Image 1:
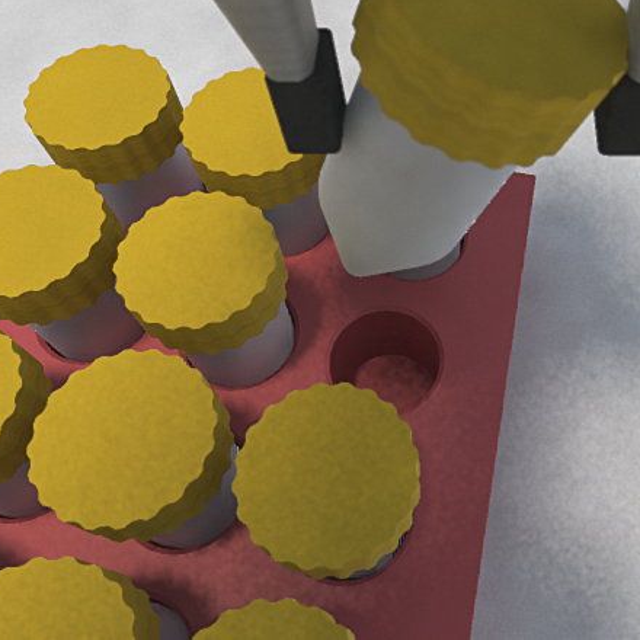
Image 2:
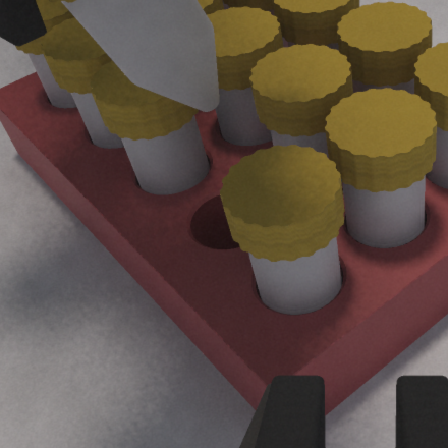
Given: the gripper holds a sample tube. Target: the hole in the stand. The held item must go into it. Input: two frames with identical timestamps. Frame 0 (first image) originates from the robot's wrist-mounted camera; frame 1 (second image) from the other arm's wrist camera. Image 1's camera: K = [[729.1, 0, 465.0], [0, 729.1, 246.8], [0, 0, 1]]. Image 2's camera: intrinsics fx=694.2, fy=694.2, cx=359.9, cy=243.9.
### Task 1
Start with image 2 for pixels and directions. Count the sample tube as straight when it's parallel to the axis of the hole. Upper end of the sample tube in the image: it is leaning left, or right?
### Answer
left

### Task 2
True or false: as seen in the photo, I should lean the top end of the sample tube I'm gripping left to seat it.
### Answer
False

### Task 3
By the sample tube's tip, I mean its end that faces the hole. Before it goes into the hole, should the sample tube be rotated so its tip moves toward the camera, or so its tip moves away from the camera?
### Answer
It should be rotated so its tip moves toward the camera.

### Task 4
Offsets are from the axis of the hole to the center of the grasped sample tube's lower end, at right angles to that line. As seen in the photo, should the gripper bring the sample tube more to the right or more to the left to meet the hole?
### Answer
It should bring it more to the left.
